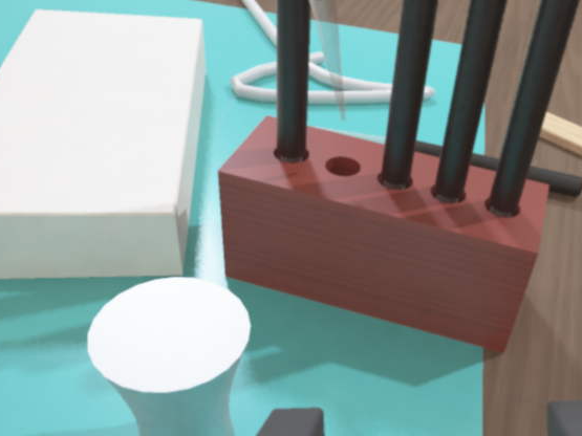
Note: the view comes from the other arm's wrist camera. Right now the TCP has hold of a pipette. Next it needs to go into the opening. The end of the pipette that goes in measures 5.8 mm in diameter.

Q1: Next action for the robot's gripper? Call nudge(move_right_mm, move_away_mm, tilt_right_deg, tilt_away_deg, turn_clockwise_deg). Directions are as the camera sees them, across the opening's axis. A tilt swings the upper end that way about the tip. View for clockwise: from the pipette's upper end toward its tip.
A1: nudge(0.7, 0.6, 11, 14, 0)
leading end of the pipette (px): (343, 119)
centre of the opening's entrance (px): (342, 166)
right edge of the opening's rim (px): (360, 167)
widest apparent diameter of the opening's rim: 36 px
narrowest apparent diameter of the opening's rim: 20 px
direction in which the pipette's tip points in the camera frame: [0.05, 0.57, 0.82]
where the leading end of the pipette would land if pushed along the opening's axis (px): (340, 167)
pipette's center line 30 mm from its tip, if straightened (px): (352, 1)
